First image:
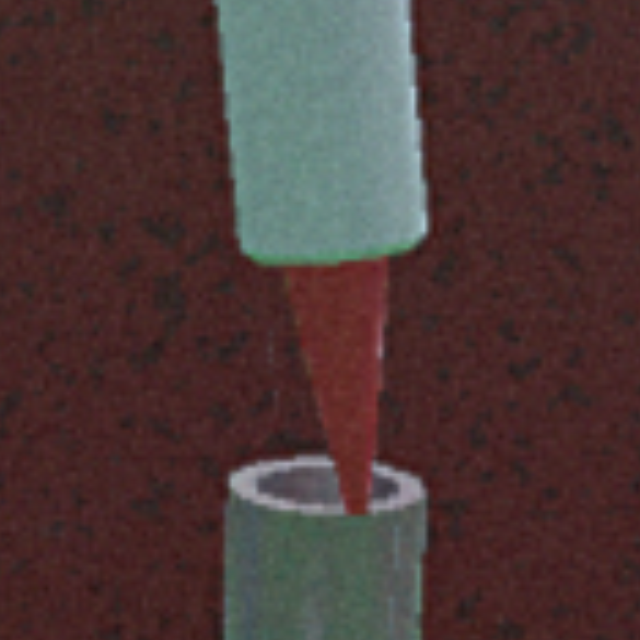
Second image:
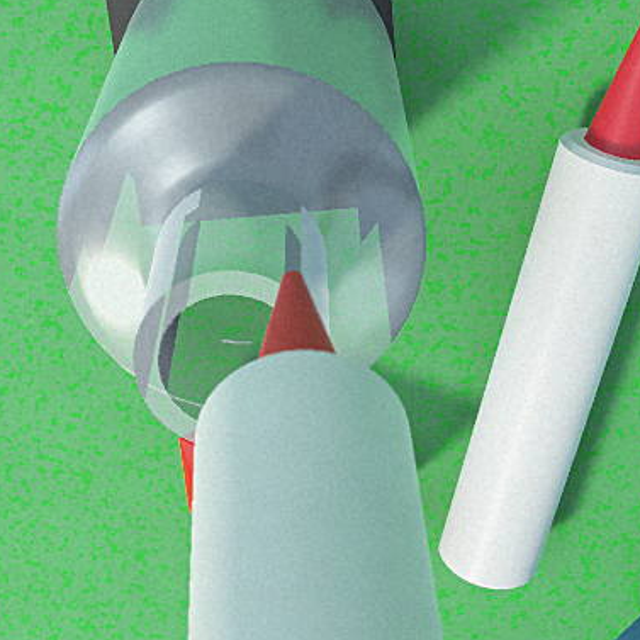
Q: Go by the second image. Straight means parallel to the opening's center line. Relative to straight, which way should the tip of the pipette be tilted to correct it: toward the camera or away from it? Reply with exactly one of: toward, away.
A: away
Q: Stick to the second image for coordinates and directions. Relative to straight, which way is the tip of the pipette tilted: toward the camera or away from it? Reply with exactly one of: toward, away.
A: toward
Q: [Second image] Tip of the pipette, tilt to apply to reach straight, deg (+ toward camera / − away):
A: -7°
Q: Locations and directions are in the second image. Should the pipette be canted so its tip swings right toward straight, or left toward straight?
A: Right
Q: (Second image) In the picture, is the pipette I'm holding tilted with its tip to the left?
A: Yes
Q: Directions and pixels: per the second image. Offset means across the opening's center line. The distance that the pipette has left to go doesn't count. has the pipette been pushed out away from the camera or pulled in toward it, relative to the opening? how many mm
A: pulled in toward the camera, 8.6 mm
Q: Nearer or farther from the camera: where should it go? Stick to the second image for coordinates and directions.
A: farther
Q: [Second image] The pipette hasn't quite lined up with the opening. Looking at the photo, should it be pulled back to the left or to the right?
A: It should be pulled back to the left.
